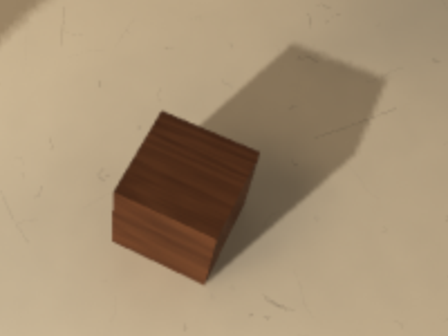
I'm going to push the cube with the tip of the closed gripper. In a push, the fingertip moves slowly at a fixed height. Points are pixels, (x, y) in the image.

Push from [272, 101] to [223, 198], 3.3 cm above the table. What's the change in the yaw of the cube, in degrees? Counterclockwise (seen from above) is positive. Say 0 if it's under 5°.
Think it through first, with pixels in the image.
In the image, it goes mostly down.
The center of mass is at [183, 198]. Projected to the push's height, it's at [185, 182].
The push's line passes right of the center of mass.
Pushing down, right of the center of mass, turns it clockwise.
Answer: -34
